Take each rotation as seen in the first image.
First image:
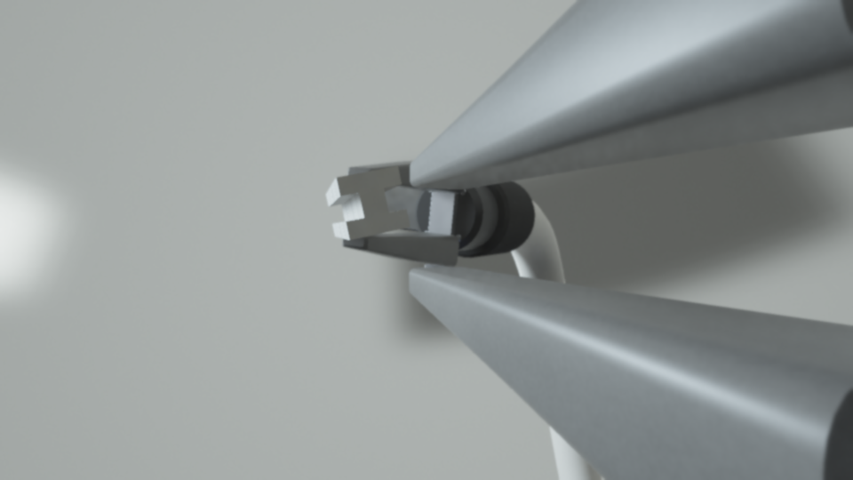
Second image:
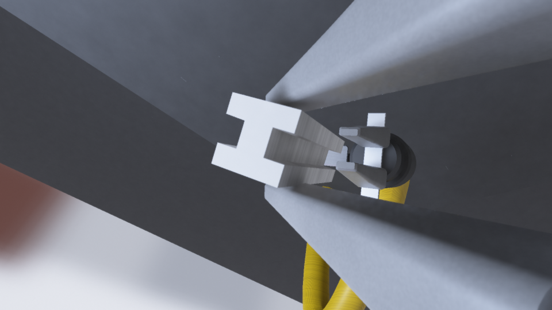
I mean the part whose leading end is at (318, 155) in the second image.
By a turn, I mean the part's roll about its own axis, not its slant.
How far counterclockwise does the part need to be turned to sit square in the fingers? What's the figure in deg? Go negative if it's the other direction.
-16
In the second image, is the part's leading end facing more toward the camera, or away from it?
away
